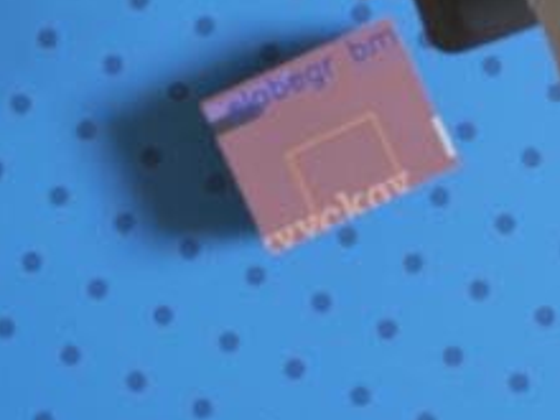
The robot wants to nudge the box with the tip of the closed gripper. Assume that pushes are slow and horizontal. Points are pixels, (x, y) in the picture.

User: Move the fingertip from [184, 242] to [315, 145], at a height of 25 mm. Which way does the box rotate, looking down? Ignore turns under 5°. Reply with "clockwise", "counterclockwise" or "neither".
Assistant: neither
